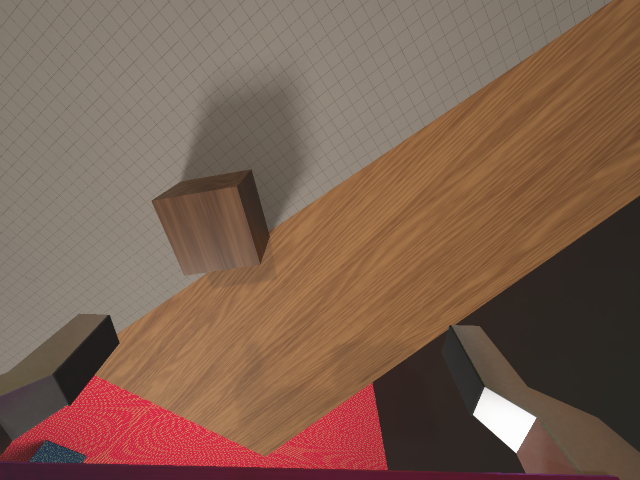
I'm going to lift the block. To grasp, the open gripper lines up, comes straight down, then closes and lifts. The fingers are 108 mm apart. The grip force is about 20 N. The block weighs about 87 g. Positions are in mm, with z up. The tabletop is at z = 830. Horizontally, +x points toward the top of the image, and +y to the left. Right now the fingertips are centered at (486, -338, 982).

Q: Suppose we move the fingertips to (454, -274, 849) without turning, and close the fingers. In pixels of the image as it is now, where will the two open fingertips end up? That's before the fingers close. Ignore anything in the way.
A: (150, 237) and (291, 242)

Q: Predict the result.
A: It's held firmly, and lifts cleanly.
